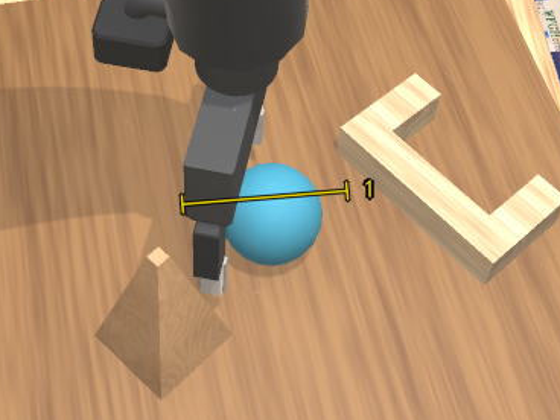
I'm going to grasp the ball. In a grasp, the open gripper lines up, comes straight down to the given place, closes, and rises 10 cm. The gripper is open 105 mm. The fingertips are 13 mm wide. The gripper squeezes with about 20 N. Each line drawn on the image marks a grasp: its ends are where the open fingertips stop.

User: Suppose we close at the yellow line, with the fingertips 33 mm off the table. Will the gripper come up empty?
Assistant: No
